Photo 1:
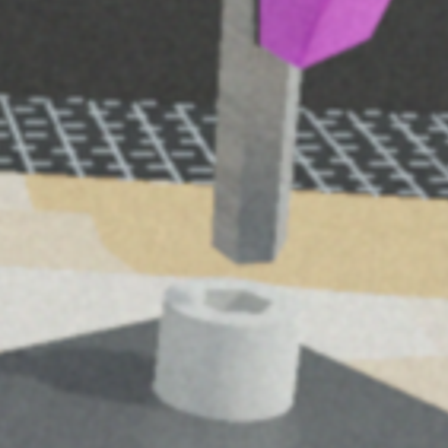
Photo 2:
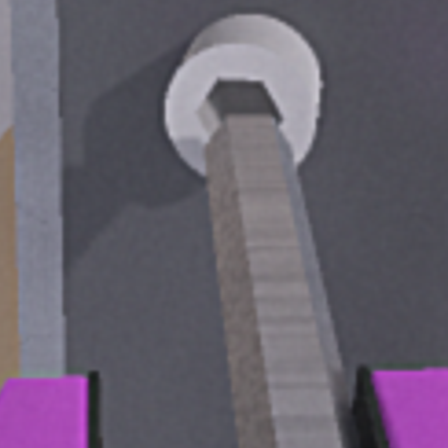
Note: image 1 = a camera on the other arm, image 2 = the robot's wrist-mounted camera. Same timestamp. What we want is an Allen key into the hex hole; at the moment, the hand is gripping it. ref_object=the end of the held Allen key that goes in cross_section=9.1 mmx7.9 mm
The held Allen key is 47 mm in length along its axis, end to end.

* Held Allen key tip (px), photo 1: [248, 246]
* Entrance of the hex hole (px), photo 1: [233, 301]
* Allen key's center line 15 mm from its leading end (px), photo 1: [255, 142]
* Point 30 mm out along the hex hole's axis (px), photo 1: [260, 55]
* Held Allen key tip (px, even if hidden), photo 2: [246, 143]
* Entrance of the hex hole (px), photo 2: [239, 116]
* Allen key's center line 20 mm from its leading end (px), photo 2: [271, 286]
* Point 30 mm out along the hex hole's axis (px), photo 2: [199, 242]
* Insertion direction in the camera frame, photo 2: [0.20, -0.21, 0.96]
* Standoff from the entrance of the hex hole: 0.0073 m
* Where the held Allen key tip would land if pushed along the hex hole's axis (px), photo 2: [253, 118]
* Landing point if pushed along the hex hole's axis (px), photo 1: [241, 305]
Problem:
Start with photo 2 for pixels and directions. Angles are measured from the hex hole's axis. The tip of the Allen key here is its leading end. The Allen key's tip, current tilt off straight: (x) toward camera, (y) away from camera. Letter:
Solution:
x
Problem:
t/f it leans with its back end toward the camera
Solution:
false
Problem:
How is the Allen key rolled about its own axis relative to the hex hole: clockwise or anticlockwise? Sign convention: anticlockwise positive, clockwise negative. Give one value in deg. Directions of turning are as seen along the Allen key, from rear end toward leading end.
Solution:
-1
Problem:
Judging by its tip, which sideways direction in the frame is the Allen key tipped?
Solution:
Left
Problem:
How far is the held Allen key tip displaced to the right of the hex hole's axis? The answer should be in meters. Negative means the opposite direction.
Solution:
0.0015
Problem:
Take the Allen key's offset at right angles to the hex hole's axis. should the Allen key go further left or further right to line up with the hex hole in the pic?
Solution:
further left
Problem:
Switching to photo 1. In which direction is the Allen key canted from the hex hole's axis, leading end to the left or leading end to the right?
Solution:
Right
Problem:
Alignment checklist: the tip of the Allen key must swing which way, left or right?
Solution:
left
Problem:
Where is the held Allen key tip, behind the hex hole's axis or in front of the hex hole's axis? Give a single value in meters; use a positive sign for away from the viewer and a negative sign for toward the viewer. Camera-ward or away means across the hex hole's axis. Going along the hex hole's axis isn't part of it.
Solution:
-0.0012
